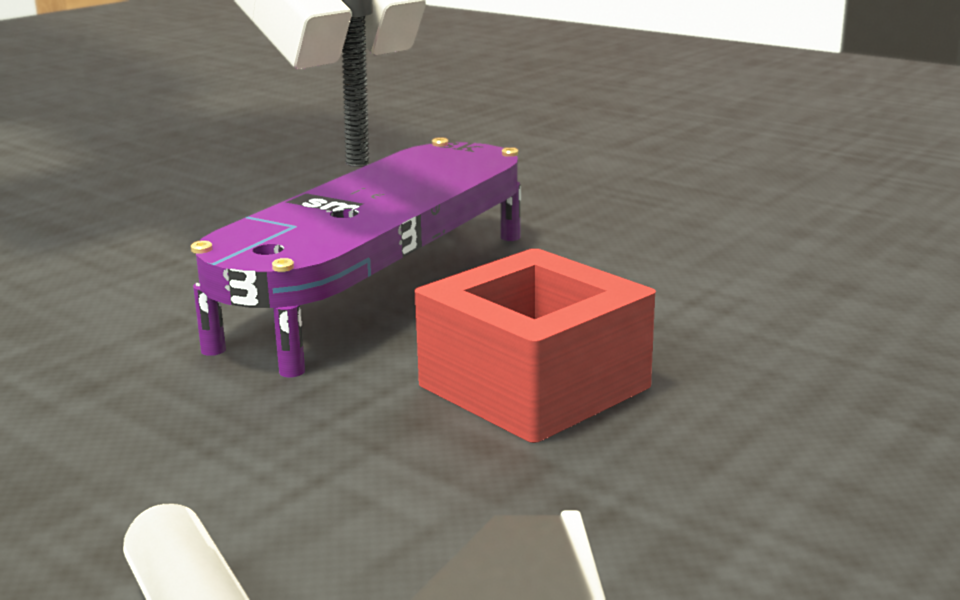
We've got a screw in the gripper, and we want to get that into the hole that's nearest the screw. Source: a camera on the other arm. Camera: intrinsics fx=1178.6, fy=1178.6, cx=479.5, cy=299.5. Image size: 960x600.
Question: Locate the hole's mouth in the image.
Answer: (344, 213)

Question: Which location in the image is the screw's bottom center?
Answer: (357, 163)

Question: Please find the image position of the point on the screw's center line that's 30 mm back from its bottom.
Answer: (352, 16)

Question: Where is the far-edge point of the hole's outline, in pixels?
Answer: (344, 208)

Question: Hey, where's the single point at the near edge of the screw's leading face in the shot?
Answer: (357, 167)

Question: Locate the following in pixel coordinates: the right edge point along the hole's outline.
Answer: (358, 212)

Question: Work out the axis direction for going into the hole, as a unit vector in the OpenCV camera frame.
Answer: [0.02, 0.92, 0.39]

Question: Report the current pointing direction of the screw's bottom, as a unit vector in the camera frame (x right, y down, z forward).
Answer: [-0.02, 0.88, 0.47]

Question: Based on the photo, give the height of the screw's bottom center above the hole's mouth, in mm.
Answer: 12 mm

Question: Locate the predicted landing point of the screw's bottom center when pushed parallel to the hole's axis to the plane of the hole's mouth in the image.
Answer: (360, 219)

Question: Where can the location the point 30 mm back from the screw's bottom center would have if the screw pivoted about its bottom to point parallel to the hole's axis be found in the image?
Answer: (348, 14)

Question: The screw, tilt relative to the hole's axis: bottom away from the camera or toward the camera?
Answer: away

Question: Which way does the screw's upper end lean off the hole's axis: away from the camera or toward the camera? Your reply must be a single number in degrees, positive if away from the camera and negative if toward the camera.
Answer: -5

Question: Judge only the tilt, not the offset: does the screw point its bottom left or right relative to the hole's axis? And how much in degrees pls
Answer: left, 1 degree

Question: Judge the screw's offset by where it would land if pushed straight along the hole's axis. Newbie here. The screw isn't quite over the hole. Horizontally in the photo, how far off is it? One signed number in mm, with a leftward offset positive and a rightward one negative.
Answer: -3 mm

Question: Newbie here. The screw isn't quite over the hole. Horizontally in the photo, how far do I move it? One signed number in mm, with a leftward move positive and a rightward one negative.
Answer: +3 mm

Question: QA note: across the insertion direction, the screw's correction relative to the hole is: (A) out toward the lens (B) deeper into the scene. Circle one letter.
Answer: B

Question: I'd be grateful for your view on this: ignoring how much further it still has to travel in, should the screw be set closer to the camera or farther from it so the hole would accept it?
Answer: farther
